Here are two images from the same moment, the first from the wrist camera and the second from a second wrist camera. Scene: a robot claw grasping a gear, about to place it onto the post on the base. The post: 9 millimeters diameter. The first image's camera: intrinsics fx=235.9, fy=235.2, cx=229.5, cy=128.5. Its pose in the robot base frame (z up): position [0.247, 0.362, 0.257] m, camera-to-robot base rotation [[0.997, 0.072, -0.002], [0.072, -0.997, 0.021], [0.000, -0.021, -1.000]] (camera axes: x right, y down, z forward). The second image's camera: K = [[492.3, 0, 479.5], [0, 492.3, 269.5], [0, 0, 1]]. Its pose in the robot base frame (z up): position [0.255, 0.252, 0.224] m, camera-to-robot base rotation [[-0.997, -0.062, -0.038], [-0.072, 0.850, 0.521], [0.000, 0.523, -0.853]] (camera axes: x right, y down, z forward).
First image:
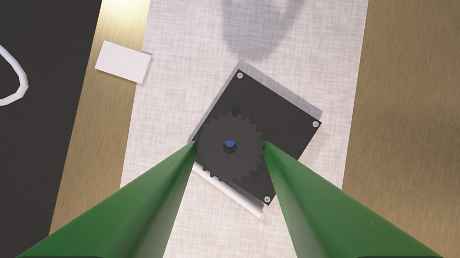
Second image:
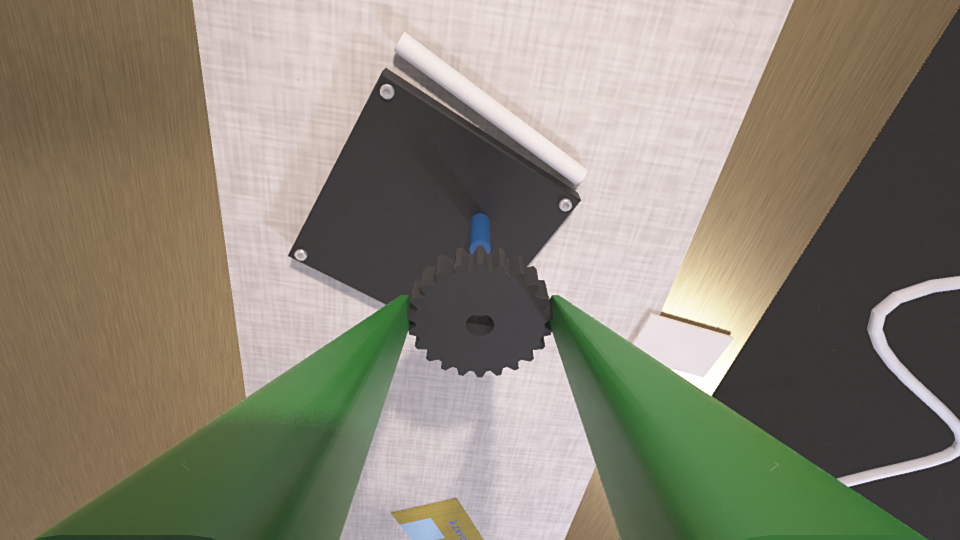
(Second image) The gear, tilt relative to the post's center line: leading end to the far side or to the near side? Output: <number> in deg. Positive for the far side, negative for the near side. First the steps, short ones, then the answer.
If it were straight, the gear would be seen about 36° from end-on
It's seen about 37° from end-on
Its rear end leans 37 - 36 = 1° to the far side, so its leading end points to the near side
=> -1
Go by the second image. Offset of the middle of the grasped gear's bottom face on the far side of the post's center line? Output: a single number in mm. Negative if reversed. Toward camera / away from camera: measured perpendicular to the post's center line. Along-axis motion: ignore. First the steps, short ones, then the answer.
Leading end at [480, 305], post at [480, 249]
Gap along the axis ≈ 44.2 mm
Pushed straight on, it lands at [480, 245]
Its miss has a component of 4.5 px to the near side
Scale that way ≈ 2.03 px/mm
Offset = 4.5 / 2.03 = 2.2 mm
=> -2.2
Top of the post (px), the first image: [229, 141]
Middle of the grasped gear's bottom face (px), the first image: [229, 146]
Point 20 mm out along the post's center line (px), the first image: [229, 142]
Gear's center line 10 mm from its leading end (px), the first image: [229, 147]
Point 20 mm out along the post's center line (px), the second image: [480, 274]
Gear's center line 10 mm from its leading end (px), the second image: [480, 323]
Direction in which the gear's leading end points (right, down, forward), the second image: [0.00, -0.54, 0.84]
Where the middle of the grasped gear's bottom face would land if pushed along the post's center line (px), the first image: [229, 144]
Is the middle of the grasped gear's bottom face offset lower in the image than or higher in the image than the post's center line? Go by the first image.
Lower
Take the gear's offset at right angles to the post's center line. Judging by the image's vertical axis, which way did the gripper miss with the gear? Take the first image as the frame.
Down
